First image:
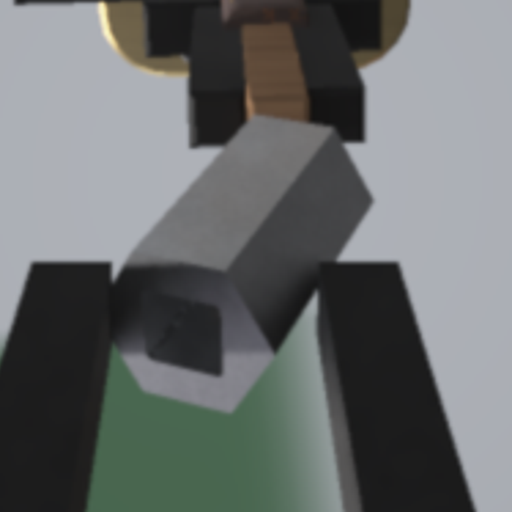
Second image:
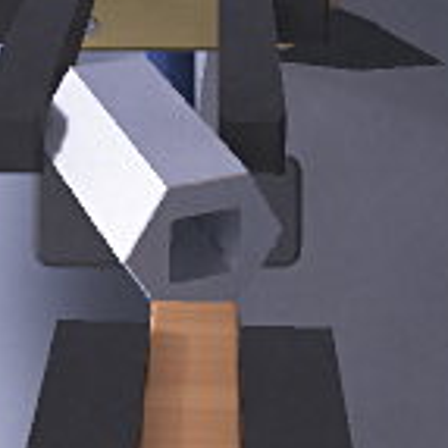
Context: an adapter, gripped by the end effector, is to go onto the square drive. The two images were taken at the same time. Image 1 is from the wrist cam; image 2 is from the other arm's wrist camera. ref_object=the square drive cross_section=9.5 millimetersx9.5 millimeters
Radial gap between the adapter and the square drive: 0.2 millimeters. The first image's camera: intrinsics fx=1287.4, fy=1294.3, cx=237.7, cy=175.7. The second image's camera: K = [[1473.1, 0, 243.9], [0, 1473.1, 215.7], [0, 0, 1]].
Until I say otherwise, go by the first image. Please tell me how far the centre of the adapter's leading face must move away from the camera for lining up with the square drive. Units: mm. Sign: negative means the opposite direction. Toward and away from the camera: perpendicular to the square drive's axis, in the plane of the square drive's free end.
-0.4

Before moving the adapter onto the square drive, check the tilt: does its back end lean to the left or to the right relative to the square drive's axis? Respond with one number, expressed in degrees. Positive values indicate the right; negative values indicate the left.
-25

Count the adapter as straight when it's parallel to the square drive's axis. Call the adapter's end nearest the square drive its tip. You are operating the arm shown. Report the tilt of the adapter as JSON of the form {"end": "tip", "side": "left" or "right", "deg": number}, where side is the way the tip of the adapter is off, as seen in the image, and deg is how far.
{"end": "tip", "side": "right", "deg": 25}

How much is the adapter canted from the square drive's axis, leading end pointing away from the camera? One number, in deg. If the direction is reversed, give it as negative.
-7

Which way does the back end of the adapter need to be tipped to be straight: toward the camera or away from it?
The back end needs to be tipped toward the camera.
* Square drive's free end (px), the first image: (278, 126)
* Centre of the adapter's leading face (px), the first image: (295, 185)
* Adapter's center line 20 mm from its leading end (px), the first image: (237, 261)
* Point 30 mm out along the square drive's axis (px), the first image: (288, 191)
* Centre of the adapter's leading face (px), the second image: (205, 245)
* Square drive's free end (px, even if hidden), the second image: (194, 338)
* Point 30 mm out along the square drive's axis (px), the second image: (197, 238)
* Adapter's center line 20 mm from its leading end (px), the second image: (147, 172)
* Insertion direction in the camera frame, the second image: [0.02, 0.35, -0.93]
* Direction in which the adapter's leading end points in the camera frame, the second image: [0.42, 0.49, -0.76]
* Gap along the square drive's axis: 27.0 mm
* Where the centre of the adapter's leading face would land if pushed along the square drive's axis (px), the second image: (203, 336)
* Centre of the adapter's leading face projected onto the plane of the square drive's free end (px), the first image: (285, 127)
